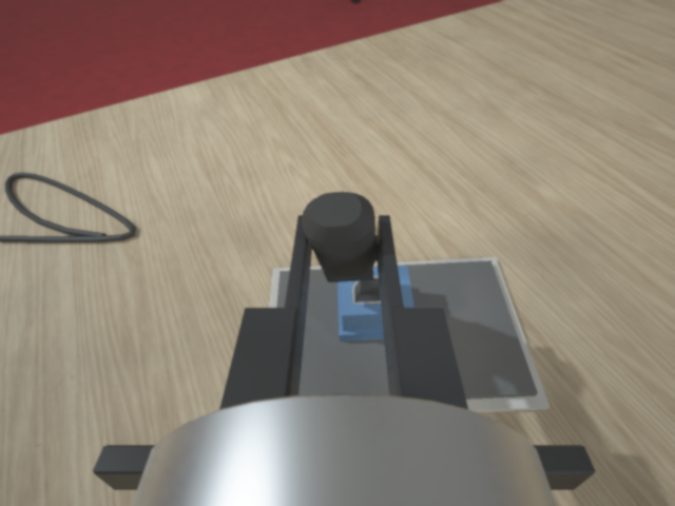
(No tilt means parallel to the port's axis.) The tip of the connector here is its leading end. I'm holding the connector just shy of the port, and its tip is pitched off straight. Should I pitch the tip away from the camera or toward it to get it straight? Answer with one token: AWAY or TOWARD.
TOWARD
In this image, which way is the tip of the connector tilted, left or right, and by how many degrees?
Right, 3 degrees
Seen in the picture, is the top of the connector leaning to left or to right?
left
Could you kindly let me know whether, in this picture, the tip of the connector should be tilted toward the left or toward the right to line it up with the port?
The tip should be tilted toward the left.
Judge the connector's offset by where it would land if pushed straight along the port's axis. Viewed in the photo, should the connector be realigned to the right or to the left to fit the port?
Right
